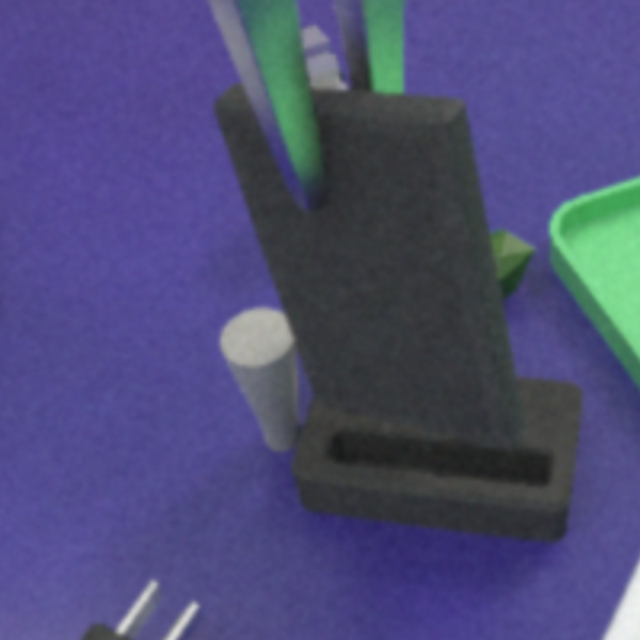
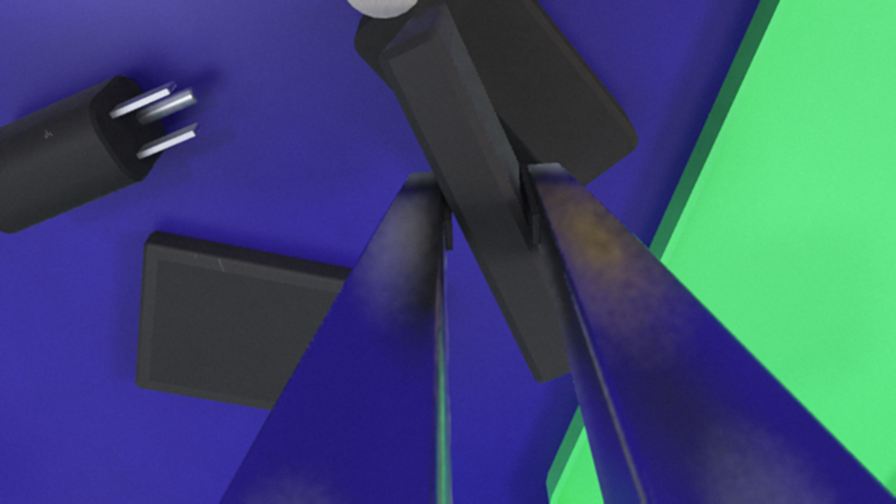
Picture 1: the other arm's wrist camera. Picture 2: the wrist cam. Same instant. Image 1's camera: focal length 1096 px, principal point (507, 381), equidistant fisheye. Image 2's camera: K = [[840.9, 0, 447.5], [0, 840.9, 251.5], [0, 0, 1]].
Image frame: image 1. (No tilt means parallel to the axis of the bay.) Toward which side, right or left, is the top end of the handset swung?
left
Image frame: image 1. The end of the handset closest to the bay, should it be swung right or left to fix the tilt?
It should be swung left.
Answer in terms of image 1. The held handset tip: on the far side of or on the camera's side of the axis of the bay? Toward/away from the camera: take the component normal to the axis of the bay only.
Far side
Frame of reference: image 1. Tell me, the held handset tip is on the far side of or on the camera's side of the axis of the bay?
Far side
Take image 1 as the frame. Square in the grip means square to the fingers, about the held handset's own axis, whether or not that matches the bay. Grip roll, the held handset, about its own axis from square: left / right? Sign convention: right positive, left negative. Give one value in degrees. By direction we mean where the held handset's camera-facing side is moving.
21.4
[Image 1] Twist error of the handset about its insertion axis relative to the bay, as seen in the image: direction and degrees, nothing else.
clockwise 15.3°
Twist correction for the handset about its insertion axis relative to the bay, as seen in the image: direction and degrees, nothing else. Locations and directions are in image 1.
counterclockwise 15.3°
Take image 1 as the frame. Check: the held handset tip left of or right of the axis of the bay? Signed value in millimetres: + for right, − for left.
-4
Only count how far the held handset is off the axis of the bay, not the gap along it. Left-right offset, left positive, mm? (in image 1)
4 mm
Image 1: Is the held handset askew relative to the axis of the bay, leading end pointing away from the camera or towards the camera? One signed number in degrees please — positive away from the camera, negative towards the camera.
-8.8
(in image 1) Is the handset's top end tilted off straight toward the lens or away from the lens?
Away from the lens, 8.8 degrees.
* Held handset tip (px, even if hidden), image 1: (418, 417)
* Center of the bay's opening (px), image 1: (438, 456)
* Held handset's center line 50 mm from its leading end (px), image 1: (376, 268)
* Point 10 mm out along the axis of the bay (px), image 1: (437, 434)
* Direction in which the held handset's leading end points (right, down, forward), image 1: [0.14, 0.72, 0.68]
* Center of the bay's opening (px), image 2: (476, 123)
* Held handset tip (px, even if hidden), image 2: (476, 115)
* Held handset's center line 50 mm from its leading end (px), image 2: (481, 156)
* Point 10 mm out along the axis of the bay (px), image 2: (478, 137)
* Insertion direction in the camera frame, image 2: [-0.01, -0.50, 0.86]
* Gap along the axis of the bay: 11 mm
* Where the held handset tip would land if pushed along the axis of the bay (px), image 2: (474, 100)
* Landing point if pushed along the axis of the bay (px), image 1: (421, 442)
